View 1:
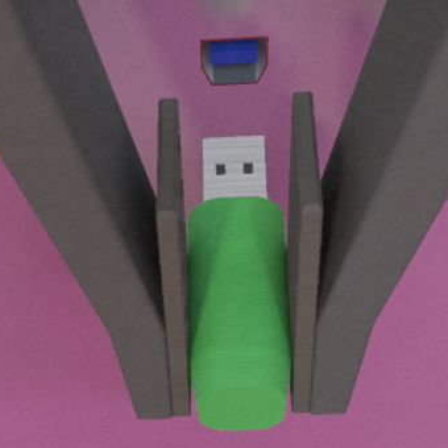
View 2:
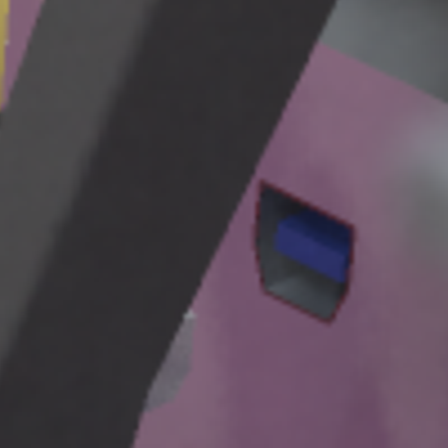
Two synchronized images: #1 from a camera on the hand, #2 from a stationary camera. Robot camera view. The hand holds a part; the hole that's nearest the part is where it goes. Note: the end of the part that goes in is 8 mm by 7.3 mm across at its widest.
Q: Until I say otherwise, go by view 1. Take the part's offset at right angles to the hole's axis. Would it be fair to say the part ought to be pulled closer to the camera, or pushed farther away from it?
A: pulled
